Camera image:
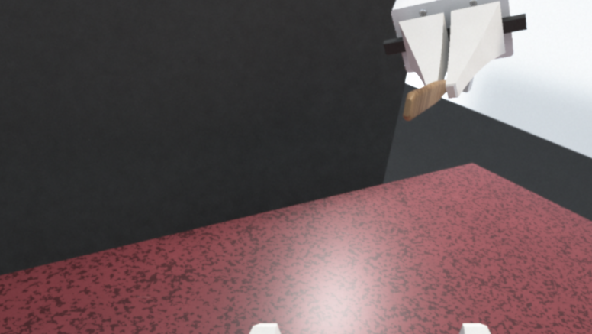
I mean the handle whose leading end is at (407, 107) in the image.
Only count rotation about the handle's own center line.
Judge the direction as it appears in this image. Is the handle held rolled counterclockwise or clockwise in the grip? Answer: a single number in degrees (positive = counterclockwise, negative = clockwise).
-20
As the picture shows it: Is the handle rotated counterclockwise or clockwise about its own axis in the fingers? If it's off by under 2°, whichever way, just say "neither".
Clockwise
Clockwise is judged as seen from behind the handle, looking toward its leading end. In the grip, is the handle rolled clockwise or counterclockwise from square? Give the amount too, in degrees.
Counterclockwise, 20°
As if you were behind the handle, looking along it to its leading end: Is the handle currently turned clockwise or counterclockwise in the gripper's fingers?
Counterclockwise
